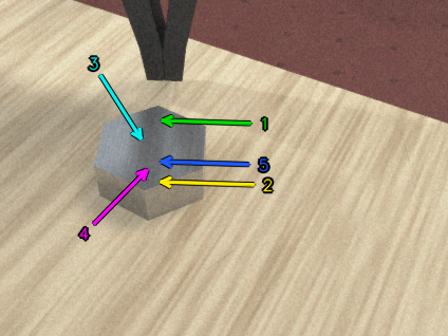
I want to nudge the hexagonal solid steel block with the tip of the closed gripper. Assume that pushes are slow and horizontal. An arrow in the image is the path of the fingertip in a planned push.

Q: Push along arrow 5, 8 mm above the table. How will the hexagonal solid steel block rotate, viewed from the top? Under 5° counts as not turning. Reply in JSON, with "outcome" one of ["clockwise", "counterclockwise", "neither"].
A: {"outcome": "neither"}
